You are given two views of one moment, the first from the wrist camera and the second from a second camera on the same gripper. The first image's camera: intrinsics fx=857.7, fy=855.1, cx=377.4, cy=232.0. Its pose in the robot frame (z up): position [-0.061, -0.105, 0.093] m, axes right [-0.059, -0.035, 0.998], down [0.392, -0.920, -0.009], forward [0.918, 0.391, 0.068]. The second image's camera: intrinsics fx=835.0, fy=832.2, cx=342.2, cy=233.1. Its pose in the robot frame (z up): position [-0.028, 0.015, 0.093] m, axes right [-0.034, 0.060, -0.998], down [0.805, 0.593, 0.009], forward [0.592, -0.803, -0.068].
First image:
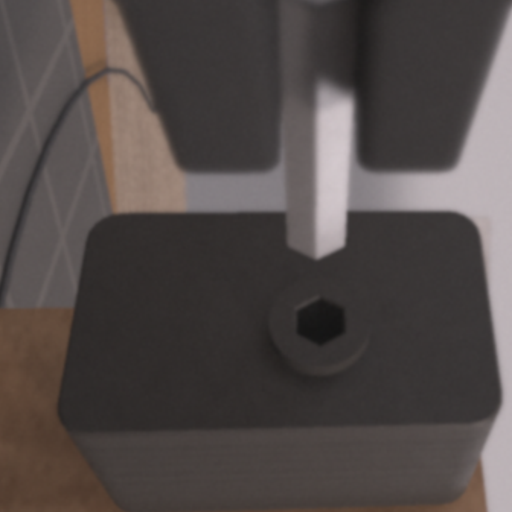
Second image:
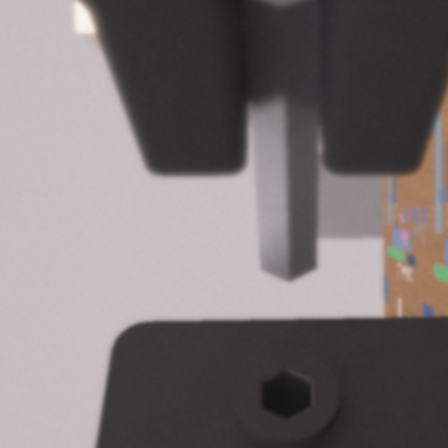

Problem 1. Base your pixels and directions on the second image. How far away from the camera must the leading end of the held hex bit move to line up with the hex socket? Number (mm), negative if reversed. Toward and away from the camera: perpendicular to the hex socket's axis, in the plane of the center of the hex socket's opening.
-2.6
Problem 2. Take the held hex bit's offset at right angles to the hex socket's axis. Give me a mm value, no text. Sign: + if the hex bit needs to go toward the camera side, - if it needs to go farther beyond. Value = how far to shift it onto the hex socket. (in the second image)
2.6
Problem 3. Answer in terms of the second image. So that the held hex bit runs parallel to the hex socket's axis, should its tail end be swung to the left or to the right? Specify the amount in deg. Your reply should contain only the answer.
Right, 1°
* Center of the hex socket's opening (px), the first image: [319, 320]
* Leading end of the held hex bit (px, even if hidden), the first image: [315, 234]
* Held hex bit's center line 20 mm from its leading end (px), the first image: [316, 121]
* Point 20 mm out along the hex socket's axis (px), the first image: [319, 245]
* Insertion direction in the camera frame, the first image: [-0.05, 0.57, 0.82]
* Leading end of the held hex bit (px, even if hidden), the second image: [288, 259]
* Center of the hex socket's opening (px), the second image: [287, 393]
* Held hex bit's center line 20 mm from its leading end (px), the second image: [286, 136]
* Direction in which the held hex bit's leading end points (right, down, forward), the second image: [-0.03, 0.66, 0.75]
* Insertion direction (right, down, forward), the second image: [-0.04, 0.67, 0.74]
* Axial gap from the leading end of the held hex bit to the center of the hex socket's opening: 26.3 mm
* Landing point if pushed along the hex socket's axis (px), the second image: [289, 377]
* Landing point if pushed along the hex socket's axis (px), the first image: [317, 336]
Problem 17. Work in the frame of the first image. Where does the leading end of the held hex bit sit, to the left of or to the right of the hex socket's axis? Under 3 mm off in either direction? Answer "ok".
ok
